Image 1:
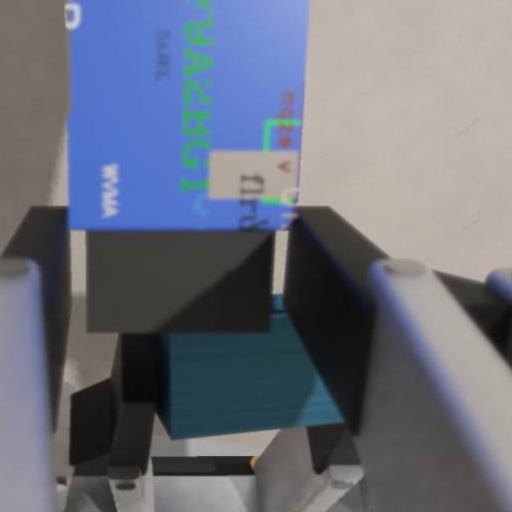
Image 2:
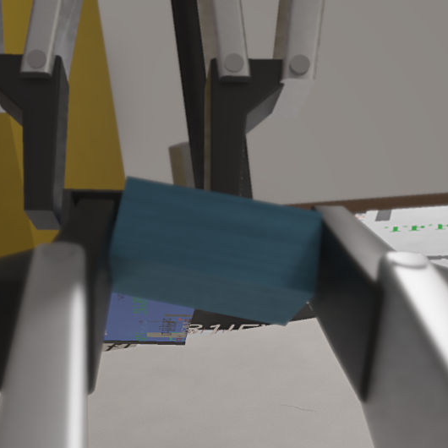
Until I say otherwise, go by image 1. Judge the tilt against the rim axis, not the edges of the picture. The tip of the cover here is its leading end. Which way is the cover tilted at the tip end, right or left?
Left

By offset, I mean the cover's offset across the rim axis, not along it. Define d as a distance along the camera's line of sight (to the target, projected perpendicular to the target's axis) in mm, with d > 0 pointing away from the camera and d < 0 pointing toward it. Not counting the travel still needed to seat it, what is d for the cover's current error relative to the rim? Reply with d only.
16.4

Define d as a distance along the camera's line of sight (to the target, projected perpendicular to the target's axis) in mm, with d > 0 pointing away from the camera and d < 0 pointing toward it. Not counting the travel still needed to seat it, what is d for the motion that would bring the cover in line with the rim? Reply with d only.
-16.4

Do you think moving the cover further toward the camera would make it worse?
No

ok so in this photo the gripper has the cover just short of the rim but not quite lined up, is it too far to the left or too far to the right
too far to the right

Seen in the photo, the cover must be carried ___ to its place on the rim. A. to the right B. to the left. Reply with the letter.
B

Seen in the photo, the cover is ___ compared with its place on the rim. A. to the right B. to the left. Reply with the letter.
A
